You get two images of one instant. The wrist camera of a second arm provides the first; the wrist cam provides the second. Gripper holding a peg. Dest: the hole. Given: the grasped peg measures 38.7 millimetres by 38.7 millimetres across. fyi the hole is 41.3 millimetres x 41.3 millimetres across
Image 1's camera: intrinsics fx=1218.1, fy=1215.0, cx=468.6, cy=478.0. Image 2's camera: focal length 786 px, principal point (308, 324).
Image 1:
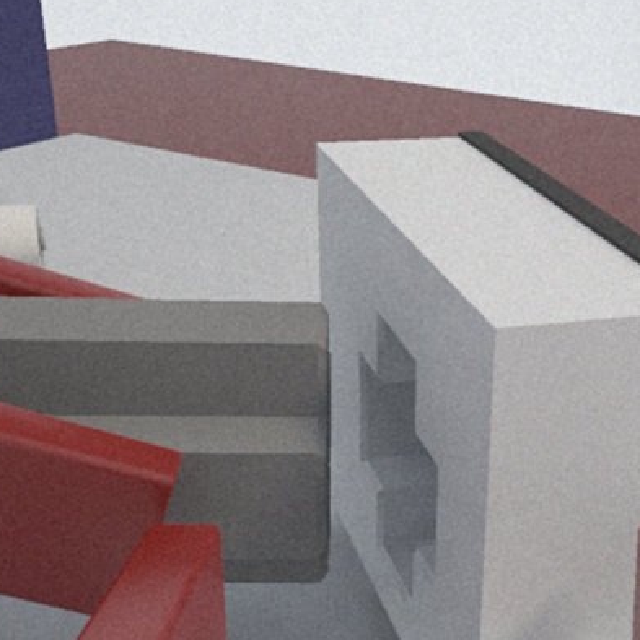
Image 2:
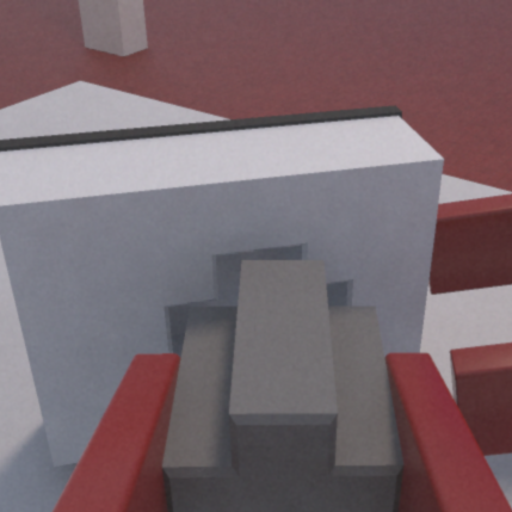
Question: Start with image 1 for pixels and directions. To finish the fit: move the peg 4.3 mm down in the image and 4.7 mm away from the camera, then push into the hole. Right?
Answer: Not yet. Tilt the peg's back end 7° down in the image and 13° toward the camera, pivoting on its leading end. Then make that move, and guide it straight in.

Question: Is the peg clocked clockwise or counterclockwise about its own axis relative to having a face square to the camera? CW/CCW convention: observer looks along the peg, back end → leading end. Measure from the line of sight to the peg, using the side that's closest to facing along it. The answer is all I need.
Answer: Clockwise
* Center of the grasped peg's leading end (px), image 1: (328, 443)
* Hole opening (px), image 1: (394, 464)
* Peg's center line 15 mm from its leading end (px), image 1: (226, 443)
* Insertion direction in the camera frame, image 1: [0.95, -0.12, 0.30]
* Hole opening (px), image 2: (262, 330)
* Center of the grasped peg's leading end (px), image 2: (283, 335)
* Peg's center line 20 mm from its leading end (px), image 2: (283, 394)
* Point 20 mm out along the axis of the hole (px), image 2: (284, 384)
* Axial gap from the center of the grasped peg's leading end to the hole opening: 10.9 mm
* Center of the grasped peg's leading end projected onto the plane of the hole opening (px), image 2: (271, 307)
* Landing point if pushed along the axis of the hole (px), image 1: (398, 435)

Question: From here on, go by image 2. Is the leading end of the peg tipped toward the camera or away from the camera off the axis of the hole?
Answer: Away
